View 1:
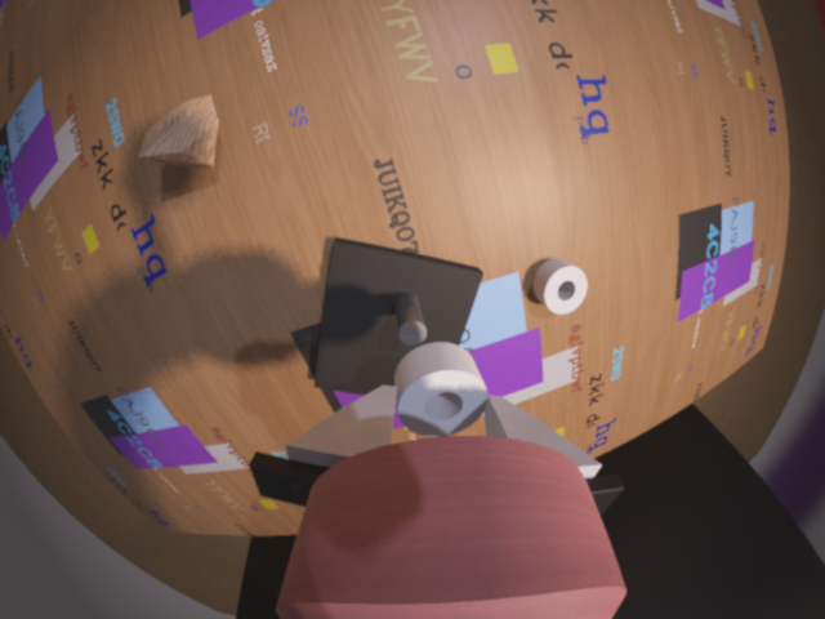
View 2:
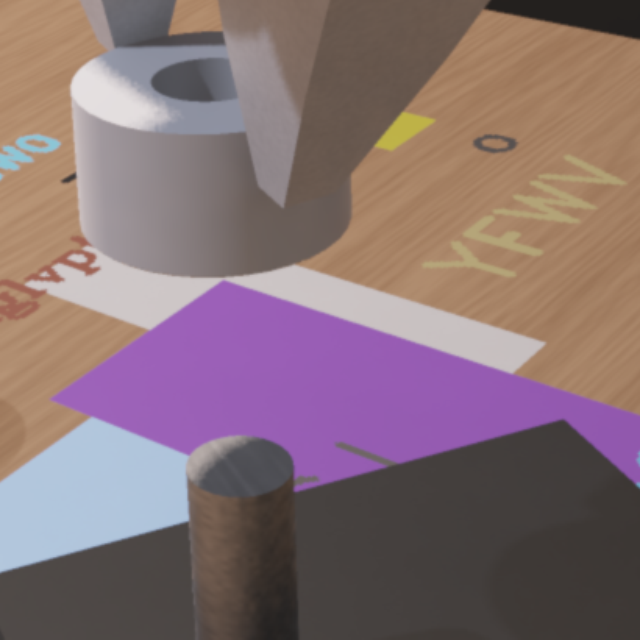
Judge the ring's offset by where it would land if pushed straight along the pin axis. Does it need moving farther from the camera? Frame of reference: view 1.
No.
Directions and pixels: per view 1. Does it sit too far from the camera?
Yes.
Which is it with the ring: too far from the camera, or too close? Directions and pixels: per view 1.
Too far from the camera, 4 mm.
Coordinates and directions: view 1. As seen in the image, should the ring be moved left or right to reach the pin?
Left
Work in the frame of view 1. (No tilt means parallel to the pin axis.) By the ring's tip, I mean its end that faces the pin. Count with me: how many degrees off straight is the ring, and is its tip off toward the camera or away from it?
2 degrees, toward the camera.
